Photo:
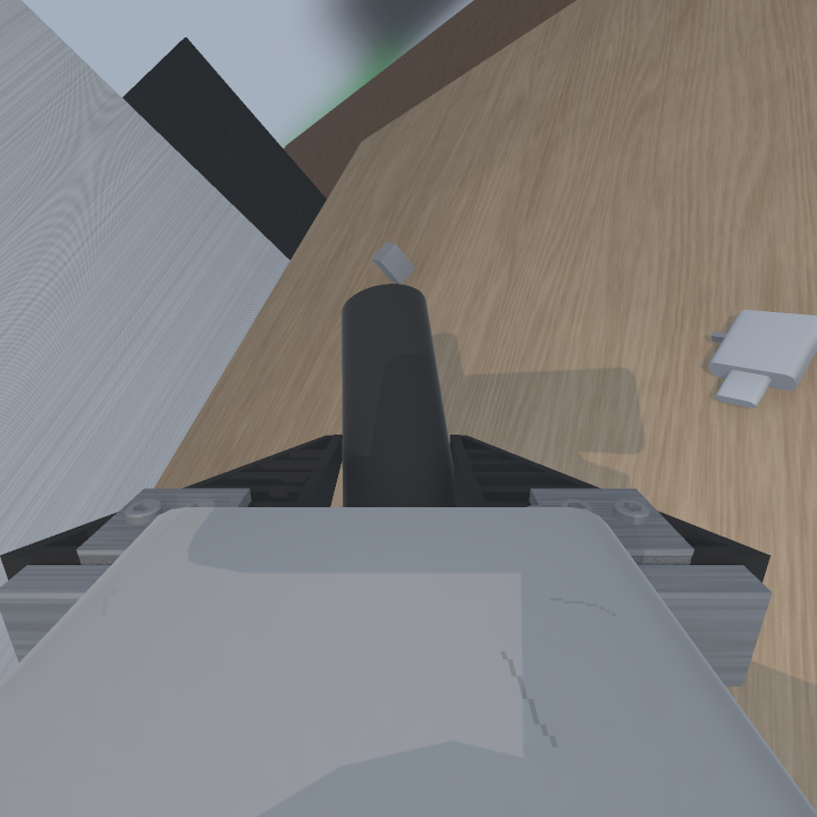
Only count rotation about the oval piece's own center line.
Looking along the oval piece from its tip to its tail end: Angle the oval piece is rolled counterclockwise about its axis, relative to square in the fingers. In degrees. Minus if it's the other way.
-13
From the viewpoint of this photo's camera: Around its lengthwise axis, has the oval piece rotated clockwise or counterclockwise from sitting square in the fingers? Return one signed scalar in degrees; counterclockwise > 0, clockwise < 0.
13
